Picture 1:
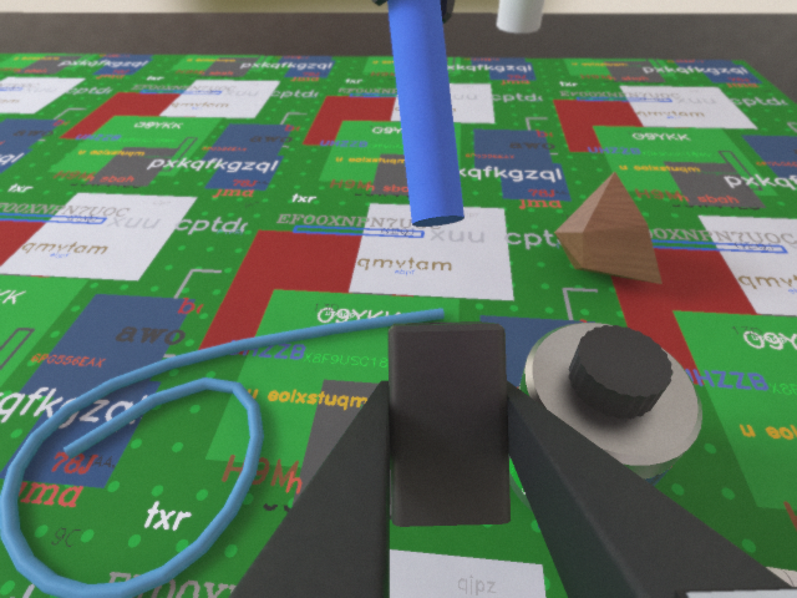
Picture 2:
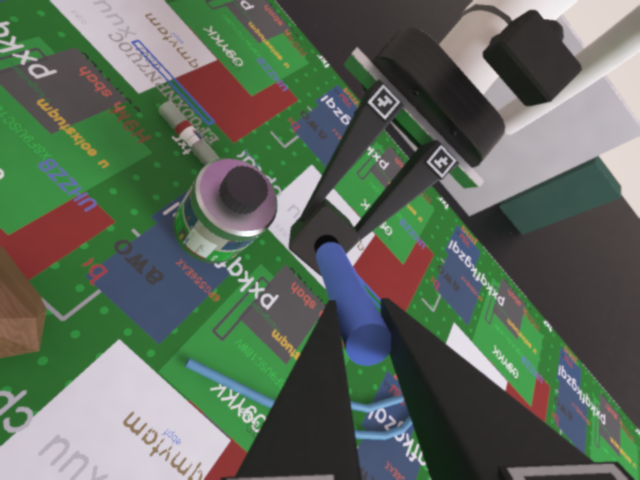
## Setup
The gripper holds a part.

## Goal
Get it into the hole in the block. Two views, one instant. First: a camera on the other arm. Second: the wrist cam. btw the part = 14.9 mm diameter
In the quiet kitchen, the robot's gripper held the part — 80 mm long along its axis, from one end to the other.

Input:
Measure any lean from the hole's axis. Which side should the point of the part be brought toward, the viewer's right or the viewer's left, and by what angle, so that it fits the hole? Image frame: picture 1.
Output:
The viewer's left, 5°

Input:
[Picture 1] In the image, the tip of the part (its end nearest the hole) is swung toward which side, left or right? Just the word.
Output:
right

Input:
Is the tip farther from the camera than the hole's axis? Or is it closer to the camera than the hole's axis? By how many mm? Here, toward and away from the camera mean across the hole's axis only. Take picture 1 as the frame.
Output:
Closer, 2.2 mm

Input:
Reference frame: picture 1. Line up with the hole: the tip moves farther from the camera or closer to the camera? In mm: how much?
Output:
Farther, 2.2 mm

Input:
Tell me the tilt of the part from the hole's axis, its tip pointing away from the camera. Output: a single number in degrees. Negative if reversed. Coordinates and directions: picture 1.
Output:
1

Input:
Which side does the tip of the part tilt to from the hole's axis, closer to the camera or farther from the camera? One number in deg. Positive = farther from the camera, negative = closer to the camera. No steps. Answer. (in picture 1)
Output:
1

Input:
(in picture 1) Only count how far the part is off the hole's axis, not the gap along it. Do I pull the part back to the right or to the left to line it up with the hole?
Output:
left

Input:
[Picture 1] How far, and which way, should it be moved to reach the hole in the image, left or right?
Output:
2.6 mm left
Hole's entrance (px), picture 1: (431, 323)
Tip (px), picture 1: (438, 221)
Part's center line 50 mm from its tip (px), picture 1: (418, 48)
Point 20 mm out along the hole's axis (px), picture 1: (429, 254)
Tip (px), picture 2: (330, 256)
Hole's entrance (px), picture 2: (326, 246)
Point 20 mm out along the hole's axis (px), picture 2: (329, 257)
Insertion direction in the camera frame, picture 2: [-0.05, -0.26, 0.97]
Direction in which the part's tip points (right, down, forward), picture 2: [-0.12, -0.30, 0.95]
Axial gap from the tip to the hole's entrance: 29.0 mm
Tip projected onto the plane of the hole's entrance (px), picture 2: (326, 241)
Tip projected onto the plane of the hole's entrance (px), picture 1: (440, 323)
